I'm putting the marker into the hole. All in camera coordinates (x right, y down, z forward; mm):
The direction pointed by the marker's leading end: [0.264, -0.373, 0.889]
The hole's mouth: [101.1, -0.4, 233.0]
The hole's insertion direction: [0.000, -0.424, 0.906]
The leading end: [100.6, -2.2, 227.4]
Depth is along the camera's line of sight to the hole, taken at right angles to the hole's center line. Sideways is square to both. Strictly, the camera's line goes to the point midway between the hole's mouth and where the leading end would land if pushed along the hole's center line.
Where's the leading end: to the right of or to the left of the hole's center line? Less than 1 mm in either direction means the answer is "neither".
right
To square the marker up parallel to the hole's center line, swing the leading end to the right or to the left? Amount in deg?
8.9° left
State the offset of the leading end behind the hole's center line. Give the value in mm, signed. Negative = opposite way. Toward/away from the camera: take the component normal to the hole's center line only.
-3
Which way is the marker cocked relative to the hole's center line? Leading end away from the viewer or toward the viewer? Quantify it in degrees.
12.8° away
